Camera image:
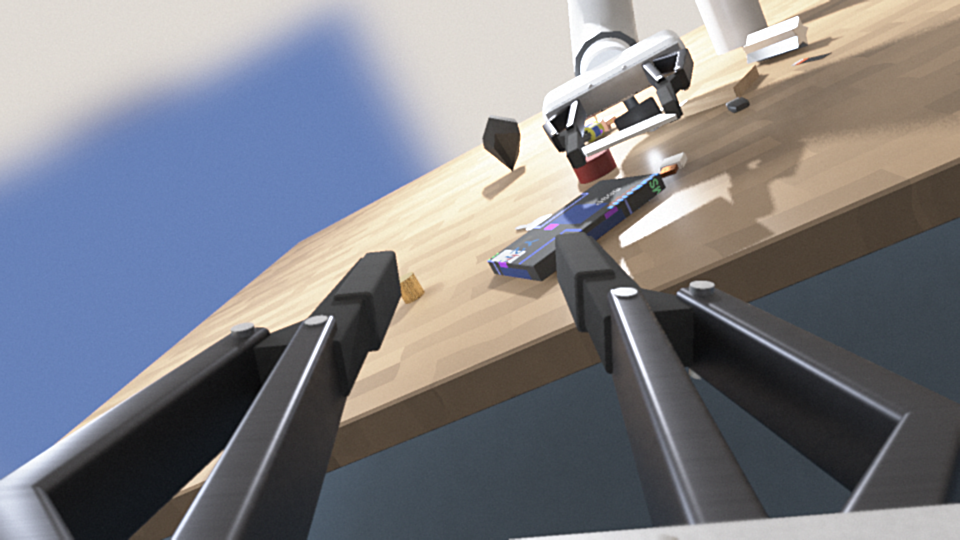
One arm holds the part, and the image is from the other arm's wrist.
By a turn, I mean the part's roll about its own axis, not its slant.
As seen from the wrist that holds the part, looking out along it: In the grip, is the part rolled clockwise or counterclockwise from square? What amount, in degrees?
counterclockwise, 4 degrees
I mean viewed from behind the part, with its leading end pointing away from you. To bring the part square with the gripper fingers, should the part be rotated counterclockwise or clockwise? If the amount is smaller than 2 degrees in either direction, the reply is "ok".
clockwise
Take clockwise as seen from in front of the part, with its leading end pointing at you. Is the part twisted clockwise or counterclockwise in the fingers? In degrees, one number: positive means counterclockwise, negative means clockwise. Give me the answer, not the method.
-4
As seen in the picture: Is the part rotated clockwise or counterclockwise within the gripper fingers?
clockwise
